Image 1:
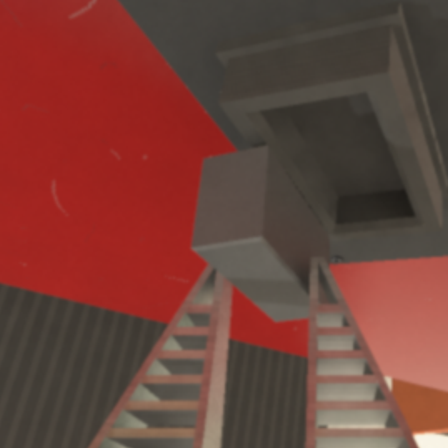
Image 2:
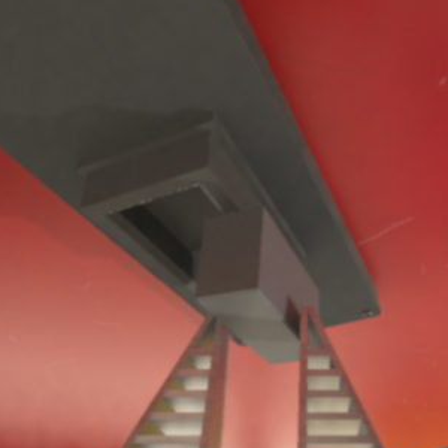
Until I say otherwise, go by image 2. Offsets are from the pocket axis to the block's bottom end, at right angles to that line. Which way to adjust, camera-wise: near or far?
Far.
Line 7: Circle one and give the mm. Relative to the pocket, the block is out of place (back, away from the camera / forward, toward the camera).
Forward, toward the camera, 8.1 mm
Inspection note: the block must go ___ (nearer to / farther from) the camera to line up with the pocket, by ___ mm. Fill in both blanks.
Farther from, 8.1 mm
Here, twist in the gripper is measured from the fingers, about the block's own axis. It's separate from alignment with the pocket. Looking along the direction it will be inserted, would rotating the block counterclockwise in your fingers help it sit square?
No
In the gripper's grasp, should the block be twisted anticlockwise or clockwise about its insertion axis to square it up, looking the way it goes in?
Clockwise
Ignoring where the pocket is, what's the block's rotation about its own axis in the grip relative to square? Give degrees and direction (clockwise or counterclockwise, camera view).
18° counterclockwise
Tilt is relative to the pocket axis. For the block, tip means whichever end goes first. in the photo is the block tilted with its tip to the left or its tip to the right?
right
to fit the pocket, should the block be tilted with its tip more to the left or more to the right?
left
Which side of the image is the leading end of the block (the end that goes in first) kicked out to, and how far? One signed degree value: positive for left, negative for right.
-4°
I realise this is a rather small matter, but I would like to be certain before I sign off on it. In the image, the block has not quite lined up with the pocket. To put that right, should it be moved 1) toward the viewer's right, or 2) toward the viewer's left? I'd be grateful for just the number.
2
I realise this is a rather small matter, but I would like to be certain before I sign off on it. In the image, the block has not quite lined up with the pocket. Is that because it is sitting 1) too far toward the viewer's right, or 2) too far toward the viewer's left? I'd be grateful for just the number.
1
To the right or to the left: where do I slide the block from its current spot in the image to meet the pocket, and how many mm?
To the left, 16.6 mm
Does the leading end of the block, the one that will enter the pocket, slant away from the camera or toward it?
toward
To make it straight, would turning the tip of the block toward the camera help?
No
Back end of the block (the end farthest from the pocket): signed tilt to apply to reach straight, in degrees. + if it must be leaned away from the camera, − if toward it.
-3°
